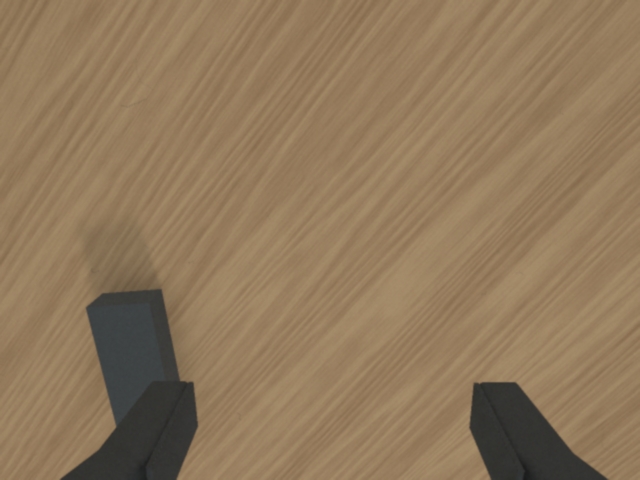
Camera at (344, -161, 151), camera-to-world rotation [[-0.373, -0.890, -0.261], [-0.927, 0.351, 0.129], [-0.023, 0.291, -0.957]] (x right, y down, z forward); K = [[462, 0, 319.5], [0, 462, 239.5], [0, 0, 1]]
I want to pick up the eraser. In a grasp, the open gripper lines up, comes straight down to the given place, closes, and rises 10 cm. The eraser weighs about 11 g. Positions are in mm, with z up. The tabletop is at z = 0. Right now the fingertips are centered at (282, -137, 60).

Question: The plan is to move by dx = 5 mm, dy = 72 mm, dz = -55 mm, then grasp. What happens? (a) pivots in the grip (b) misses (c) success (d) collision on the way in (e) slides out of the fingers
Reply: c
